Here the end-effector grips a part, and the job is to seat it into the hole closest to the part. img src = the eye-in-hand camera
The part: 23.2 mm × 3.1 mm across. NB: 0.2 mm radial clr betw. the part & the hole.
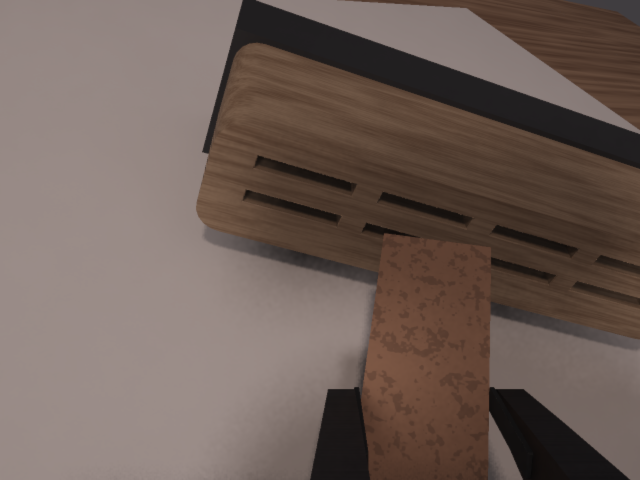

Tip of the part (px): [436, 243]
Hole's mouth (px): [425, 211]
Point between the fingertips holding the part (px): [423, 397]
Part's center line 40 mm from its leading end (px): [422, 422]
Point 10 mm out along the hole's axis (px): [431, 238]
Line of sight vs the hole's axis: 39.6°
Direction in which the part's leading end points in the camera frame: [0.18, -0.81, 0.56]
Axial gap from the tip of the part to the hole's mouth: 12.7 mm
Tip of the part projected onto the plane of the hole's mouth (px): [428, 208]

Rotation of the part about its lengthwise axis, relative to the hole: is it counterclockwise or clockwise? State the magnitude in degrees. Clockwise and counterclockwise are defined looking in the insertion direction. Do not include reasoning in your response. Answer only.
Counterclockwise, 19.4°

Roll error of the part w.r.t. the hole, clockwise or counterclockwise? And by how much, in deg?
Counterclockwise, 19.4°

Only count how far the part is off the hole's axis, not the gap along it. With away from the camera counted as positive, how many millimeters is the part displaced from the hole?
-0.8 mm

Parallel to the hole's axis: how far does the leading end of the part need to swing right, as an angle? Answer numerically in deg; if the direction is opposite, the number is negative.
-13.8

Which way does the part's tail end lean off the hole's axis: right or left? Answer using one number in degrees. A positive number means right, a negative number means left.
-13.8

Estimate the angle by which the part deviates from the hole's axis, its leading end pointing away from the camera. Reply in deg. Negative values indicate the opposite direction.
-11.0
